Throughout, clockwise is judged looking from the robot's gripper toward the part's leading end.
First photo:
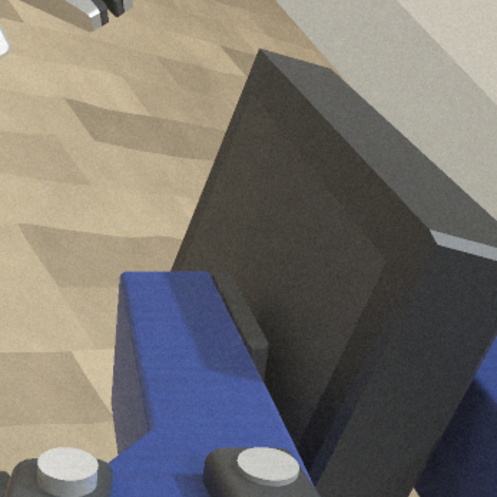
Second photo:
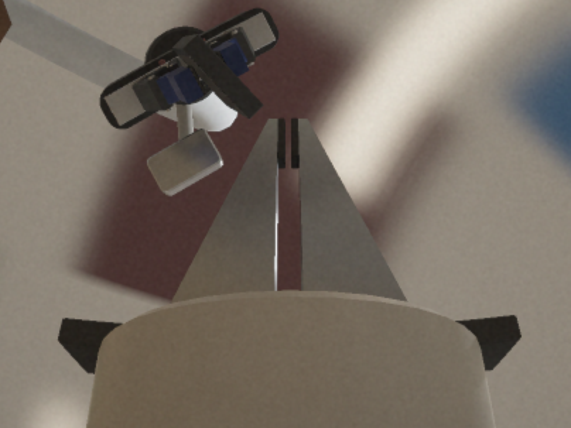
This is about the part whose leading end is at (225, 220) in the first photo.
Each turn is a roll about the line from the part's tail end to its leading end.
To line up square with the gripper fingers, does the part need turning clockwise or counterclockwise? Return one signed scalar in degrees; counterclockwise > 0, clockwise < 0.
15
